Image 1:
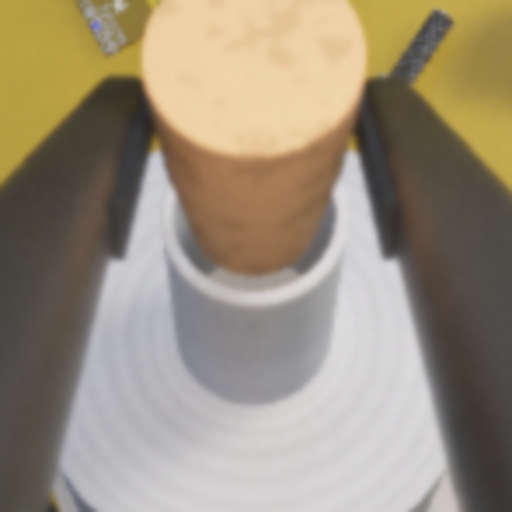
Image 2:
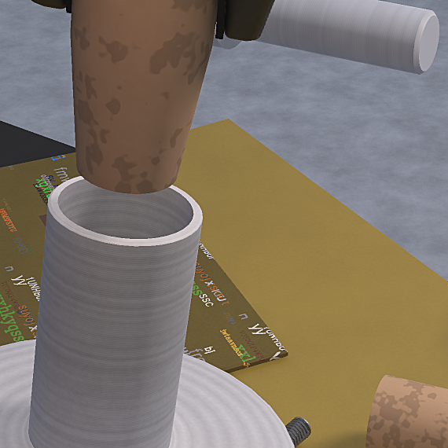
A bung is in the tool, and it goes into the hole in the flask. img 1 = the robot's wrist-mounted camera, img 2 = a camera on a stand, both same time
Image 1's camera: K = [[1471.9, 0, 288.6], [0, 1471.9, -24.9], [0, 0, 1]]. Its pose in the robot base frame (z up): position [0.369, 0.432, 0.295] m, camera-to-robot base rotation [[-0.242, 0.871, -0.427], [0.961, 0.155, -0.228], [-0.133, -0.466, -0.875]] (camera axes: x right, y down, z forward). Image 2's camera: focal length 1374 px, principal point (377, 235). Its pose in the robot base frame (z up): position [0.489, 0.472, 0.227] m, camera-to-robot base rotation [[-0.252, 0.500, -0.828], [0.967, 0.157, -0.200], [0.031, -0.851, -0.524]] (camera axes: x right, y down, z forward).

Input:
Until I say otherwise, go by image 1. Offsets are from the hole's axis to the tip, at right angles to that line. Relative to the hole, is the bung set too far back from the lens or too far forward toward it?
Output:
Too far forward toward the lens, 4.0 mm.
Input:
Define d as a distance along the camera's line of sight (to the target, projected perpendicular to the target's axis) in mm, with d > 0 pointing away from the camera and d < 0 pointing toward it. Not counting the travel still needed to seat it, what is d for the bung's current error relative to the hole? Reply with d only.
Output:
-4.0
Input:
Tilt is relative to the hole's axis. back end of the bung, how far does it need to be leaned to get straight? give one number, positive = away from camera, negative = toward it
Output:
+2°
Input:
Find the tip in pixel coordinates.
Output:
(254, 216)
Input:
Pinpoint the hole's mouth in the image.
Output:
(254, 212)
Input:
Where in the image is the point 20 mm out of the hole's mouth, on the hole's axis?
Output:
(255, 145)
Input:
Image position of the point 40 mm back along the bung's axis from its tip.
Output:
(254, 68)
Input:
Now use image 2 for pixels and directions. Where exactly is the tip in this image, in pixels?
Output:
(127, 169)
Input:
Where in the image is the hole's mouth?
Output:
(126, 206)
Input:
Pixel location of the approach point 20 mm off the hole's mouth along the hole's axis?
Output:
(139, 90)
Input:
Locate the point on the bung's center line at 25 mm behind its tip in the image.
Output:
(144, 17)
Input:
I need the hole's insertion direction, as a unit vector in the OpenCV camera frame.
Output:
[-0.18, 0.87, 0.45]
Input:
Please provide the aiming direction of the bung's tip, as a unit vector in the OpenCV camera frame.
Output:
[-0.18, 0.86, 0.48]
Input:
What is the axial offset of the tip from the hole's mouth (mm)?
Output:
8.4 mm
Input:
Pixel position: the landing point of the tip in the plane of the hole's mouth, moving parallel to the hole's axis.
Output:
(121, 217)
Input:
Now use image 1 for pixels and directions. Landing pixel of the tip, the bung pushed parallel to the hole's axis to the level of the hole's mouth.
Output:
(253, 242)
